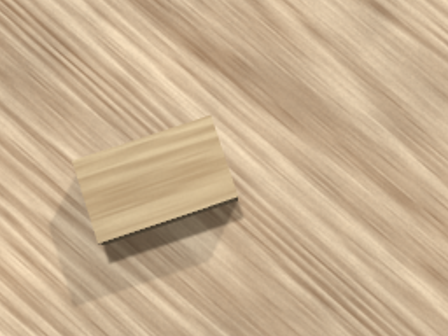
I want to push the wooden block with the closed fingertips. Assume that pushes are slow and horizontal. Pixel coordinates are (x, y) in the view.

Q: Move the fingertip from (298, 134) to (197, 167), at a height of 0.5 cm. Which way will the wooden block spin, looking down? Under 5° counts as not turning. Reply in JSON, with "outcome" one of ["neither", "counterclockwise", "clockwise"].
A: {"outcome": "neither"}

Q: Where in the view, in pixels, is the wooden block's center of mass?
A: (156, 181)

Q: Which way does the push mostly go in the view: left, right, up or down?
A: left
